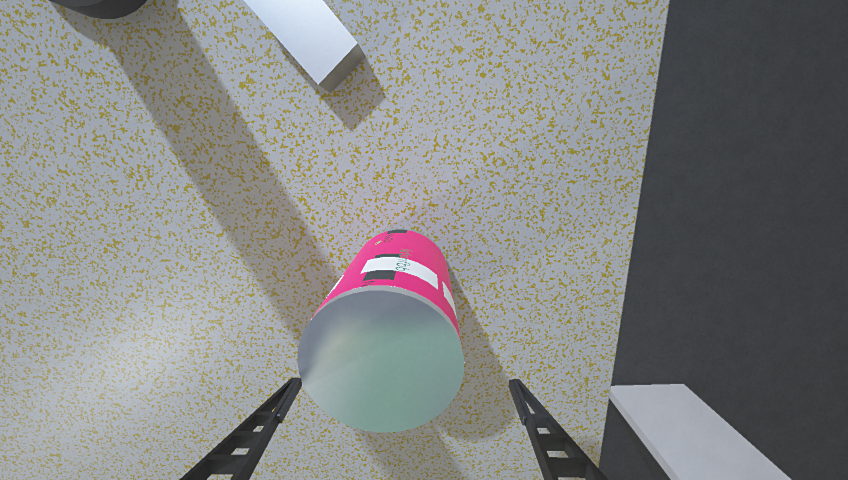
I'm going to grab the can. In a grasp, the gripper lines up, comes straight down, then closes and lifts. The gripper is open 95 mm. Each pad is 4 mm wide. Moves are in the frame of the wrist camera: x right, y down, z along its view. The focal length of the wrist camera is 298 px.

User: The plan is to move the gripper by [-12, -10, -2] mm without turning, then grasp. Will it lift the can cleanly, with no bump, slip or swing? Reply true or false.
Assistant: true

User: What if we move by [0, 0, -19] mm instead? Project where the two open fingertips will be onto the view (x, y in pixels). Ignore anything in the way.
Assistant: [282, 403] and [522, 405]

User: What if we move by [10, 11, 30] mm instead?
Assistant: [341, 375] and [510, 376]

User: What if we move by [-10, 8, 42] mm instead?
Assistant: [313, 361] and [471, 362]

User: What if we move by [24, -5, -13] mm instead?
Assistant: [346, 385] and [576, 386]

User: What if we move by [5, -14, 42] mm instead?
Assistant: [338, 325] and [496, 325]

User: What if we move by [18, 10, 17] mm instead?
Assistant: [350, 385] and [534, 386]

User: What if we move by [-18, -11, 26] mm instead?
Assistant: [289, 339] and [462, 340]
